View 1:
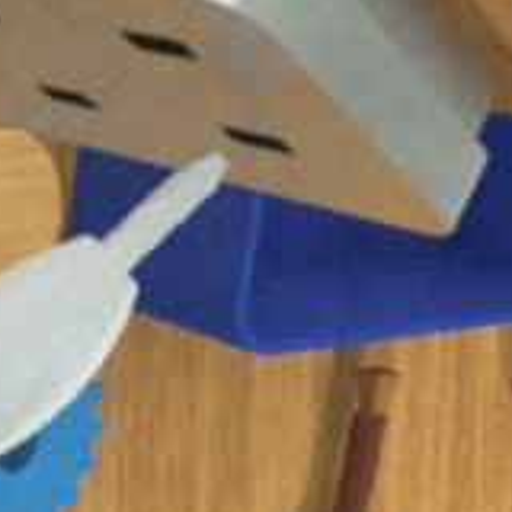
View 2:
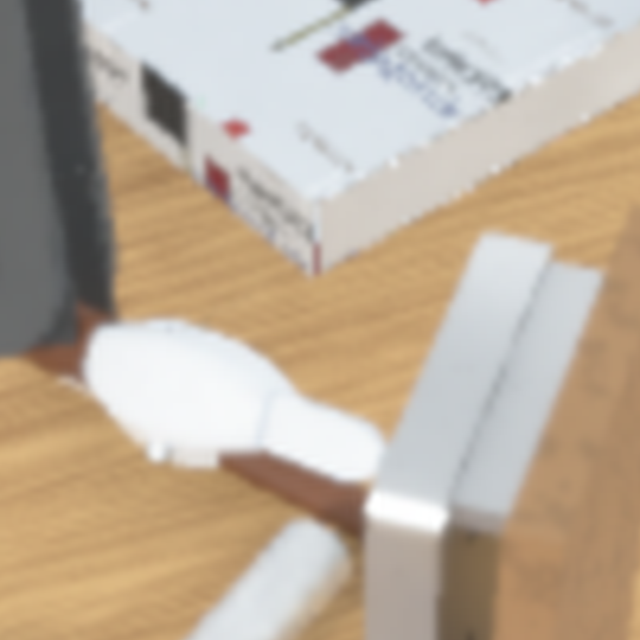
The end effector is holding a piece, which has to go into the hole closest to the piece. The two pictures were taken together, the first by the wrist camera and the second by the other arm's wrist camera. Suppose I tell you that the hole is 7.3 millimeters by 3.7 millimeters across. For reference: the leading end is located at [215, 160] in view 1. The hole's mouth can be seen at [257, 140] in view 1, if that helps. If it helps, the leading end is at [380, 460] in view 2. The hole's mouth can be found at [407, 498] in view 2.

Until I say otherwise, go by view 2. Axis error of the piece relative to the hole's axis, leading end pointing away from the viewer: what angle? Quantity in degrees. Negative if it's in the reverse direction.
-18.8

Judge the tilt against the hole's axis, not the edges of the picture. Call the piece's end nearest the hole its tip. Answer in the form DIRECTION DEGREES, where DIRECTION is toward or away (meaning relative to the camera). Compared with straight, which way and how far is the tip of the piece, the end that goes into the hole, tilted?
toward 18.8

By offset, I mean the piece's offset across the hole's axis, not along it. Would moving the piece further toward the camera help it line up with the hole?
Yes

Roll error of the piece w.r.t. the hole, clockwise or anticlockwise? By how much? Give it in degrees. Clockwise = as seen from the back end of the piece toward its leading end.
37.6° anticlockwise

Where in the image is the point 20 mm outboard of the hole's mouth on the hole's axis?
[230, 457]

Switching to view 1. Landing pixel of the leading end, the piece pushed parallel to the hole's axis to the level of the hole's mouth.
[236, 119]

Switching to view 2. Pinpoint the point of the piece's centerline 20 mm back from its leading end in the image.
[236, 404]

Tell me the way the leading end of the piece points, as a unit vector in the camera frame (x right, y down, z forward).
[0.74, 0.38, -0.55]

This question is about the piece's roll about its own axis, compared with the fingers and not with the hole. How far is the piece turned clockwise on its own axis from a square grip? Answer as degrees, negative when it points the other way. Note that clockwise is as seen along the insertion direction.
-2.4

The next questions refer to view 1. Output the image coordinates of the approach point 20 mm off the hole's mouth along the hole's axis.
[161, 330]

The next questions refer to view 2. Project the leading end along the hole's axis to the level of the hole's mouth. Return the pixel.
[419, 469]

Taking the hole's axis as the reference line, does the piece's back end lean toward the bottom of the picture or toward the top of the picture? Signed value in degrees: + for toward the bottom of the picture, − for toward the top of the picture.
-7.2

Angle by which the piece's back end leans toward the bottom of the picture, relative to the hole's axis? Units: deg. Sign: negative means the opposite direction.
-7.2

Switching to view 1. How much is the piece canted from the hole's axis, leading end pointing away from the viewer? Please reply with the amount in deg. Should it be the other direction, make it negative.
8.9

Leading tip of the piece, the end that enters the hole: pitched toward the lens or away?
Away
